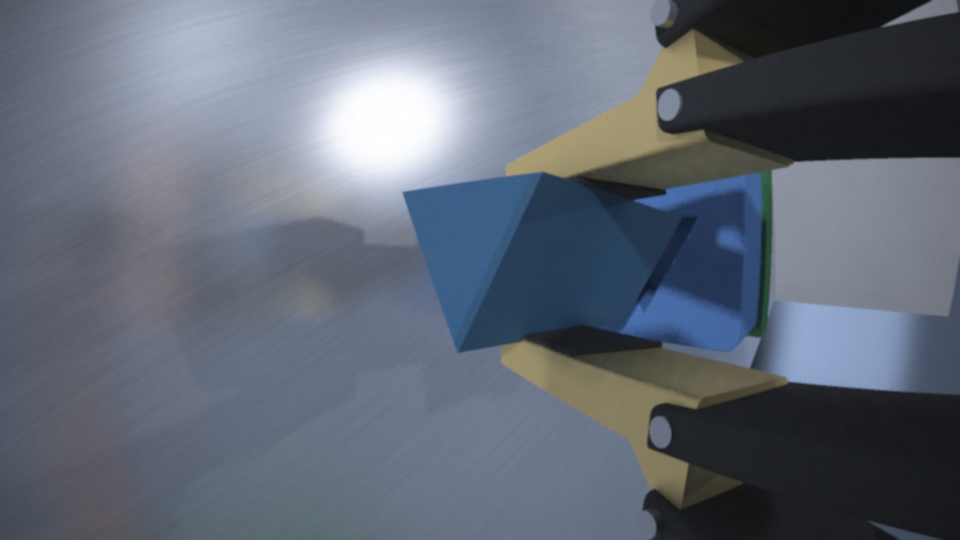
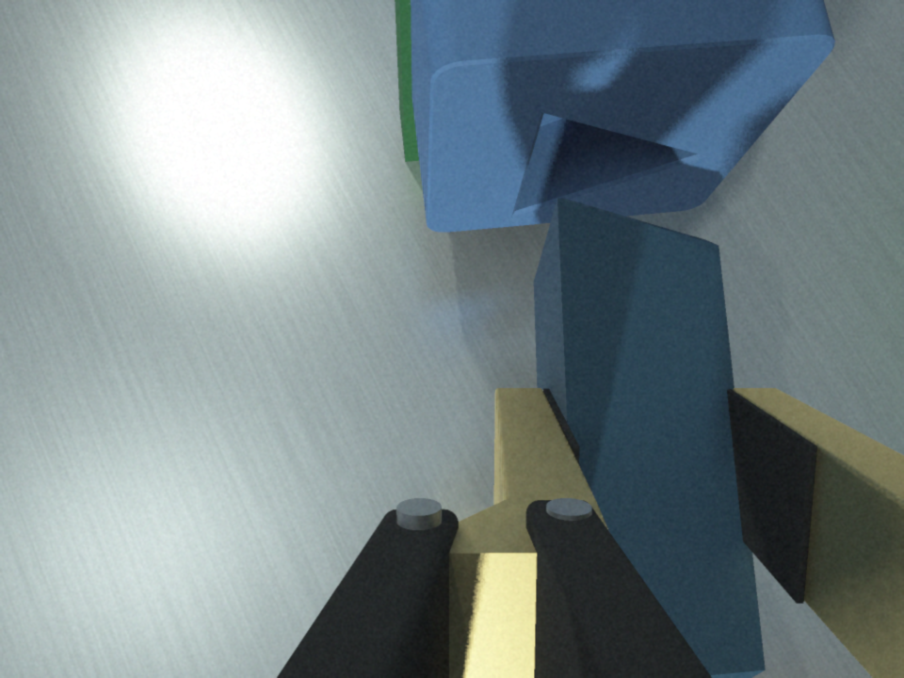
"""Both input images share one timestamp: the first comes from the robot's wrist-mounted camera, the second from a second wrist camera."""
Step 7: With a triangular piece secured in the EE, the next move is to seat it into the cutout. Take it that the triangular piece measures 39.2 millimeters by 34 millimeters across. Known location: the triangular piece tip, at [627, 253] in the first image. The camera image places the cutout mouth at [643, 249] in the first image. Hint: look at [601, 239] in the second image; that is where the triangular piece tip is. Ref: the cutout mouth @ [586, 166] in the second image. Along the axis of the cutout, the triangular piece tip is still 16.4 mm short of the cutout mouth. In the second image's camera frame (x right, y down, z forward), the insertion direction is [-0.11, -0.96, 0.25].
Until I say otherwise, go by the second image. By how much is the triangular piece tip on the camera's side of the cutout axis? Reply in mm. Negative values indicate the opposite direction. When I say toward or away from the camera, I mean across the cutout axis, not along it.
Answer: 1
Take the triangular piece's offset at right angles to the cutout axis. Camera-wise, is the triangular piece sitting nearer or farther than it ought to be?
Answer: nearer
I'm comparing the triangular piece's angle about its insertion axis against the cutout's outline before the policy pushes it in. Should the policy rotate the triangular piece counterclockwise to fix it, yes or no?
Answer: No.
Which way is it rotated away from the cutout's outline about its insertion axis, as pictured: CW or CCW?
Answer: CCW
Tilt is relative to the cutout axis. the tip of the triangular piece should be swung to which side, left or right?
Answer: left
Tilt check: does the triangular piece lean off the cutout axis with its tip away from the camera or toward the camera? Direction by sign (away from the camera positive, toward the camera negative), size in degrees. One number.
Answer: 4
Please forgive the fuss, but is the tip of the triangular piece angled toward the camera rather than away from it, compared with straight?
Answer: No
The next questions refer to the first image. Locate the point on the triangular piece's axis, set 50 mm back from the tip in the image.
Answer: [541, 245]
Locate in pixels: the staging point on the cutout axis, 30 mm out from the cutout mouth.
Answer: [603, 255]
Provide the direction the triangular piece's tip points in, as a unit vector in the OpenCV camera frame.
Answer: [0.67, 0.02, 0.74]
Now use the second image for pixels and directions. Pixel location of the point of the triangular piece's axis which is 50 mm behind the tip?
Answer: [618, 501]
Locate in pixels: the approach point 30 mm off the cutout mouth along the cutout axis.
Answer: [610, 308]
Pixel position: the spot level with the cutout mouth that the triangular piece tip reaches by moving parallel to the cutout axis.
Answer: [588, 163]
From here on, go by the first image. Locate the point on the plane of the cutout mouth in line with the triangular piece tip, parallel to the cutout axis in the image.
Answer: [647, 249]
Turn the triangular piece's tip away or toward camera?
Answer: toward
